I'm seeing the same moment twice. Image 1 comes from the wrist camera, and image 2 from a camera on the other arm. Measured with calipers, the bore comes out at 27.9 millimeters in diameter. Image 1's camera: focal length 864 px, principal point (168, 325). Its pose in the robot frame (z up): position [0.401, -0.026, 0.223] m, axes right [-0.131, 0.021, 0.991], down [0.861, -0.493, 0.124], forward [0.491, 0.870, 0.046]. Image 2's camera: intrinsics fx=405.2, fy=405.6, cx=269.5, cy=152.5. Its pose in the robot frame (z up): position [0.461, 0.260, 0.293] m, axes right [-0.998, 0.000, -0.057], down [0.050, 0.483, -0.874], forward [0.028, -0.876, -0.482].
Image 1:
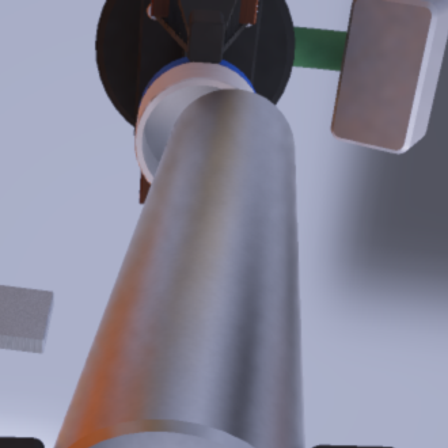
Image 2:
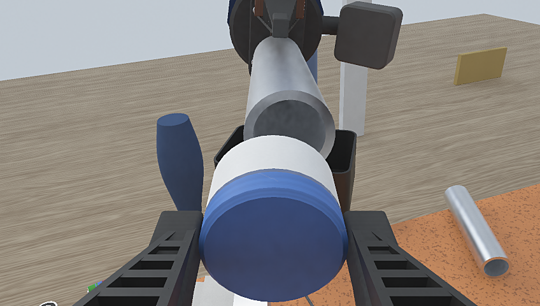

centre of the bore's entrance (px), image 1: (200, 144)
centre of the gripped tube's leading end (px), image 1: (231, 152)
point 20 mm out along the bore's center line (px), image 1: (202, 173)
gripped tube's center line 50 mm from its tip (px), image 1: (215, 250)
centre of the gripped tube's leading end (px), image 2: (289, 135)
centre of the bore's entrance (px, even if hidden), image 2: (272, 188)
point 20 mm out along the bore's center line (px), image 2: (272, 151)
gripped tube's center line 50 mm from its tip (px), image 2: (282, 91)
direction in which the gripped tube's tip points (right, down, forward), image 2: [0.01, 0.40, -0.92]
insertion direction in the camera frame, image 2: [0.00, 0.49, -0.87]
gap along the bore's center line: 19.4 mm
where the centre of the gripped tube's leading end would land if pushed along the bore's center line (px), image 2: (292, 169)
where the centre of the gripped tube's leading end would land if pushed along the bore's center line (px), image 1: (227, 125)
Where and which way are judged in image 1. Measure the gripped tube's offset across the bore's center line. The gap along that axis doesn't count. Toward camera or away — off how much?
3.8 mm toward the camera.
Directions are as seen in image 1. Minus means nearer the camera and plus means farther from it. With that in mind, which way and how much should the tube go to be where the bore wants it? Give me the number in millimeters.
+3.8 mm
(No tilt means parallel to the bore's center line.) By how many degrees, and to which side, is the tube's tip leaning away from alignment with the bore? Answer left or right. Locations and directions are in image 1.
5.7 degrees, right
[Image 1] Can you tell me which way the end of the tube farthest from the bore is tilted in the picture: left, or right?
Left
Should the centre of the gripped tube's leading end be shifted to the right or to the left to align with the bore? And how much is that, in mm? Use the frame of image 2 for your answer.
left, 5.3 mm
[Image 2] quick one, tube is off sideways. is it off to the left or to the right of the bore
to the right
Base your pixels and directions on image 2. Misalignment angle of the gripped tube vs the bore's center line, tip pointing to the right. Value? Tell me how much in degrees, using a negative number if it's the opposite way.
1.1
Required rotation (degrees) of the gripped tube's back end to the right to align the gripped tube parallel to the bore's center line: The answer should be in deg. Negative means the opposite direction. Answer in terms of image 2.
1.1
